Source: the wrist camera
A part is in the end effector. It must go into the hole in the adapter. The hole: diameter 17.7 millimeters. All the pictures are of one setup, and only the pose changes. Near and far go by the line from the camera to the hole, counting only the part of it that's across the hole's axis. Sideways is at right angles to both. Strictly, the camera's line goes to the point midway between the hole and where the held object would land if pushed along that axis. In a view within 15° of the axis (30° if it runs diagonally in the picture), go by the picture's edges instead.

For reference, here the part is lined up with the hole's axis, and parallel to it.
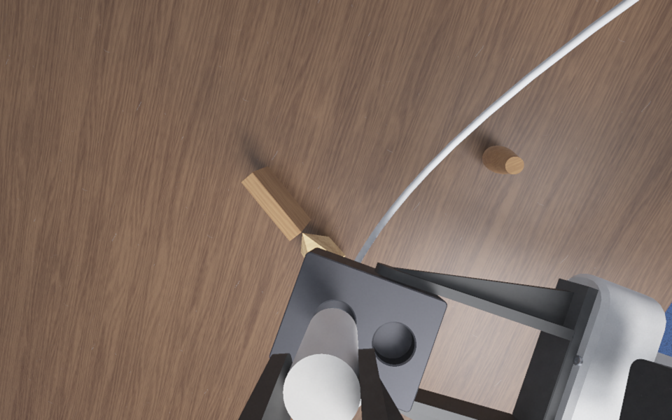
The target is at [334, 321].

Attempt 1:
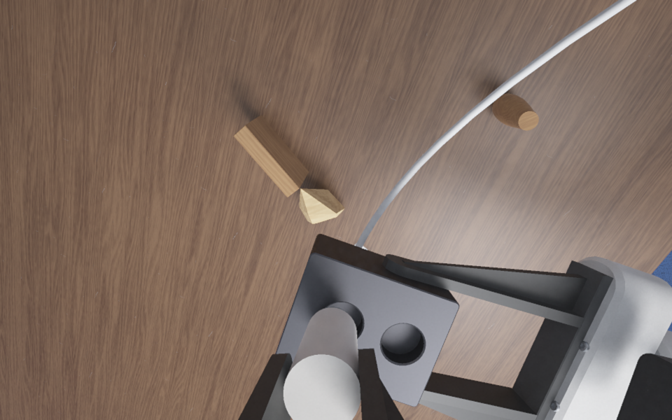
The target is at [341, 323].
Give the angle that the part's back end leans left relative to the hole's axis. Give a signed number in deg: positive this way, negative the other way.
0.9
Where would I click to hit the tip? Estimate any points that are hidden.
[332, 326]
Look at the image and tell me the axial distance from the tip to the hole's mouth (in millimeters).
3.0

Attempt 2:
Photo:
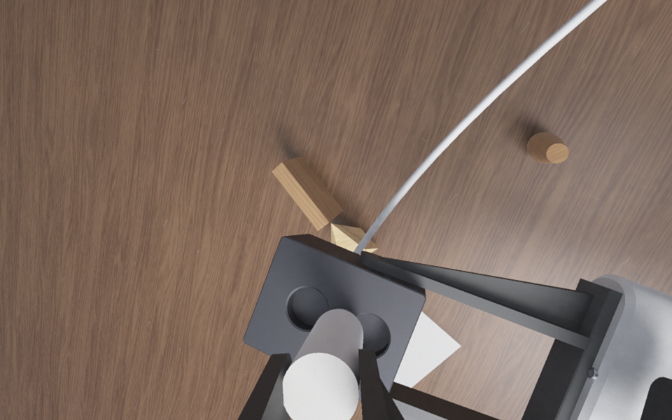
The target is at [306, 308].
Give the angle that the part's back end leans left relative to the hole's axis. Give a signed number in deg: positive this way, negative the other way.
-6.9
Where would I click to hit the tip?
[340, 328]
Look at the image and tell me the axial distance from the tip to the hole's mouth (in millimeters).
1.1

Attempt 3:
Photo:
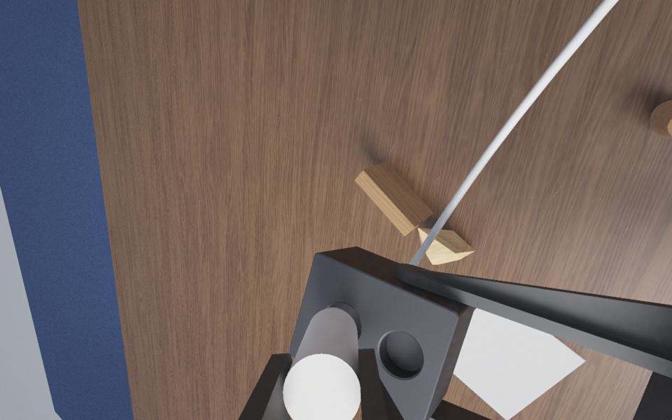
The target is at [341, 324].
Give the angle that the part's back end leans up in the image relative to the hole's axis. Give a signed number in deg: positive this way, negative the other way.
-11.9
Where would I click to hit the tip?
[333, 327]
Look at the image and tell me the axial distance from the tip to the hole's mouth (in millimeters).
5.9

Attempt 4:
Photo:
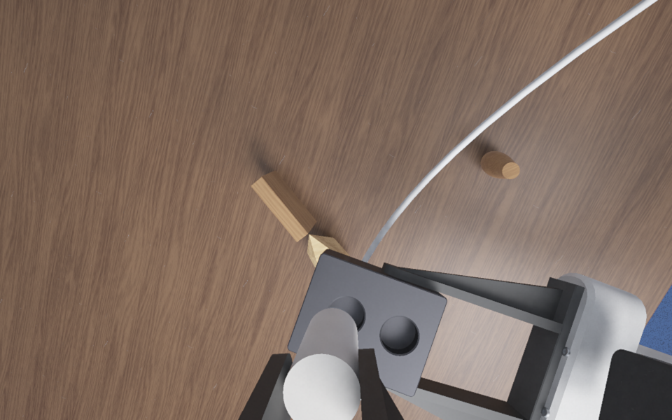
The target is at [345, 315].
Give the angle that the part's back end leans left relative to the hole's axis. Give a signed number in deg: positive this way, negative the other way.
0.0
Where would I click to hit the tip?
[333, 327]
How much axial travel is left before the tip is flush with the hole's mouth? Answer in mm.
Hard to tell when looking along the axis: roughly 26 to 46 mm. A look from the side would settle it.

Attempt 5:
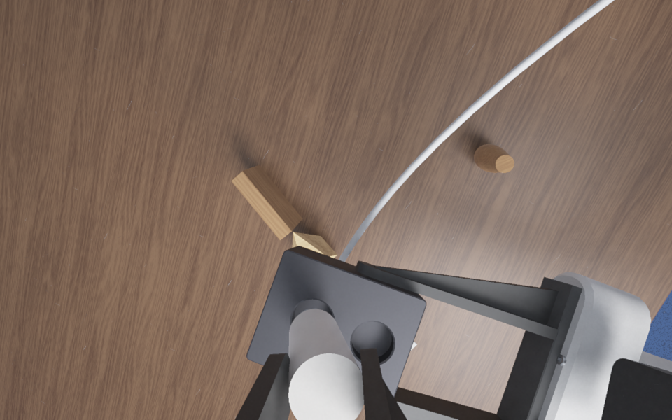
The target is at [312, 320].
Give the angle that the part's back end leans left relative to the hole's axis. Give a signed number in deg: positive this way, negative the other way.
-9.0
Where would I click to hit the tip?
[312, 328]
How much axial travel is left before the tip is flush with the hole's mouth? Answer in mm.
Hard to tell when looking along the axis: roughly 4 to 23 mm. A look from the side would settle it.
